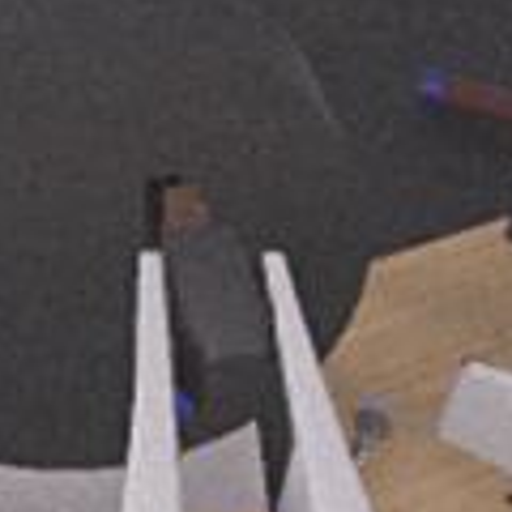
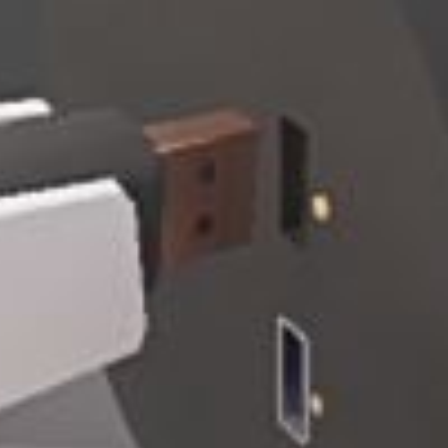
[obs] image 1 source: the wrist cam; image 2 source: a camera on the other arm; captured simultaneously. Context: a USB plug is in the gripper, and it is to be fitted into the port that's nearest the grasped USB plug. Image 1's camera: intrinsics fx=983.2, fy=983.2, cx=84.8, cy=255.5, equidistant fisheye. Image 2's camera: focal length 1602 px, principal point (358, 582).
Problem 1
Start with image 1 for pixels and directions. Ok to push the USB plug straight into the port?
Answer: Not yet. Tilt the USB plug's rear end 4.2° left and 2.7° to the far side, pivoting on its tip. Roll it 3.5° counterclockwise, as seen from its rear end. Move the USB plug 1.9 mm left and 2.7 mm to the far side. Then guide it straight in.
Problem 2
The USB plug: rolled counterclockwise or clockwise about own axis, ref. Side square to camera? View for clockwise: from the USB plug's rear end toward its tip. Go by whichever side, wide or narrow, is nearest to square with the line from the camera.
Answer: Clockwise
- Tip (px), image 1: (178, 220)
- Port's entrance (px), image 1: (162, 210)
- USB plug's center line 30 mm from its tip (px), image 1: (225, 360)
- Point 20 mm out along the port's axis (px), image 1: (180, 299)
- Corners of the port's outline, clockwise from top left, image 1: (144, 177), (179, 174), (180, 241), (146, 244)
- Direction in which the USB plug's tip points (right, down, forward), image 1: [-0.12, -0.59, 0.80]
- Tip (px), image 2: (243, 177)
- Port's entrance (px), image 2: (293, 184)
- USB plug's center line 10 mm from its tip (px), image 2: (152, 197)
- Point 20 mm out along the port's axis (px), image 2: (109, 232)
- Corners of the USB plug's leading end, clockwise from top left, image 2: (234, 107), (261, 127), (251, 244), (226, 223)
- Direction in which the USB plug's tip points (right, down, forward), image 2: [0.79, -0.32, 0.52]
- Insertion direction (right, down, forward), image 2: [0.83, -0.33, 0.44]
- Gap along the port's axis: 6.5 mm
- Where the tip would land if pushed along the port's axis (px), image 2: (301, 162)
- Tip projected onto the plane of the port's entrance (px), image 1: (172, 194)
